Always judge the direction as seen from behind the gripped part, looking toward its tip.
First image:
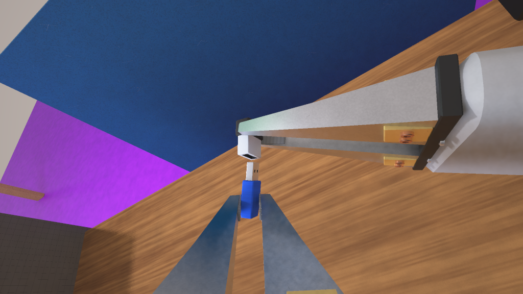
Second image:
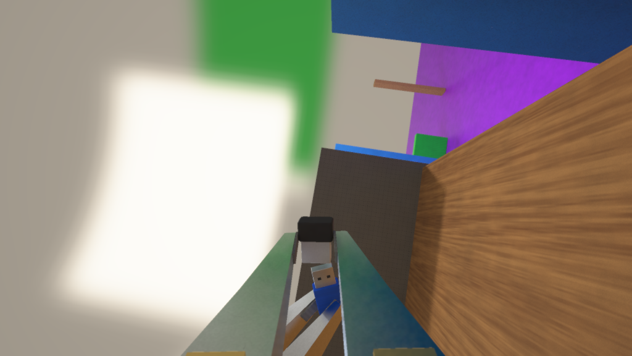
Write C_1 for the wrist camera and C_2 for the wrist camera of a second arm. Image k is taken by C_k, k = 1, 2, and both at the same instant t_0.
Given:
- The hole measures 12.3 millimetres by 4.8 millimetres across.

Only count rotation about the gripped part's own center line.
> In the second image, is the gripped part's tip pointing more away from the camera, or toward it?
Toward
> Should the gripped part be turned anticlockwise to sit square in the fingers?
No
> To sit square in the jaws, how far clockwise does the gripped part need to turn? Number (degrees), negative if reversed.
19
